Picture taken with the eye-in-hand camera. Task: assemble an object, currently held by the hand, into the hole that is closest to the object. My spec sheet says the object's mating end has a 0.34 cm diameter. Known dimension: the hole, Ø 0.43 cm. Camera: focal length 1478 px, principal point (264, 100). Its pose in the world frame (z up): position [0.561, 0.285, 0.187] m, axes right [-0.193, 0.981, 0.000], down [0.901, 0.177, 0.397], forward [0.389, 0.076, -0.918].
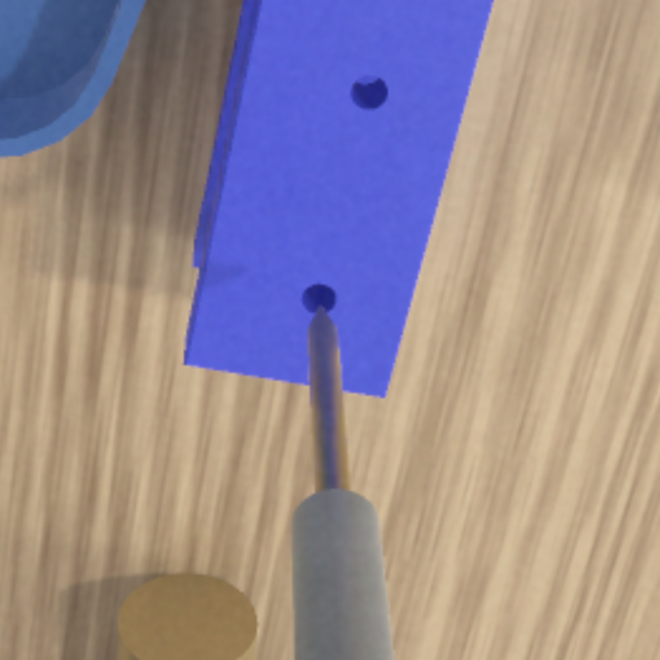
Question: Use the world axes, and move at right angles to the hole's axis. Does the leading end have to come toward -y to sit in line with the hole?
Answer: no
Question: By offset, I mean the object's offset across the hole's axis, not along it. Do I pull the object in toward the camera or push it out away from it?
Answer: Push it out away from the camera, 5.6 mm.
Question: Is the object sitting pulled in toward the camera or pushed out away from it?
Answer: Pulled in toward the camera, 5.6 mm.
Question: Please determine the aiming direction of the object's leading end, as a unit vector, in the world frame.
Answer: [0.00, 0.00, -1.00]
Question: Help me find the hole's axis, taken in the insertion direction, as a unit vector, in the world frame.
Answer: [0.00, 0.00, -1.00]
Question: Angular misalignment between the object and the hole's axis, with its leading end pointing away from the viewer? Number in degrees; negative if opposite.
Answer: 0
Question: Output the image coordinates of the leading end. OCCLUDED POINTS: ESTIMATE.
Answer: (320, 307)
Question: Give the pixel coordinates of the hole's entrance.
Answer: (319, 299)
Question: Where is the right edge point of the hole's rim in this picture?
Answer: (336, 298)
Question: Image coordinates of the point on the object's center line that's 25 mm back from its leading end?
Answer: (329, 442)
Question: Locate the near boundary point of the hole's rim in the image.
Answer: (318, 283)
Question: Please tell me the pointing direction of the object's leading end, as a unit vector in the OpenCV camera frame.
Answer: [0.00, -0.40, 0.92]
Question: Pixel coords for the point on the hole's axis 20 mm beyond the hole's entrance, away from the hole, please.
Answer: (325, 394)
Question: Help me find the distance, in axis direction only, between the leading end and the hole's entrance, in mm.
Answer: 11.2
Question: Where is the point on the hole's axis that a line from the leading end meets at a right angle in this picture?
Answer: (322, 350)
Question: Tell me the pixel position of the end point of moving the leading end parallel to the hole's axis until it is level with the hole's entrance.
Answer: (317, 258)
